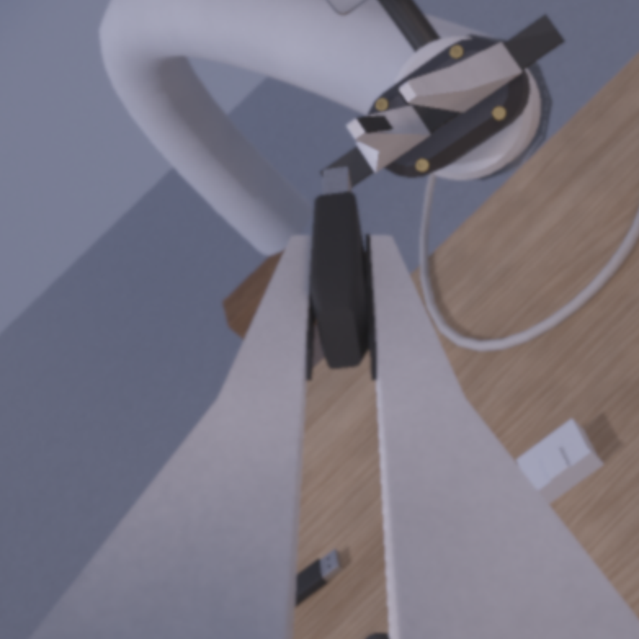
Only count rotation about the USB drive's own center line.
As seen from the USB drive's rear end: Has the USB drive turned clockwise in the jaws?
No
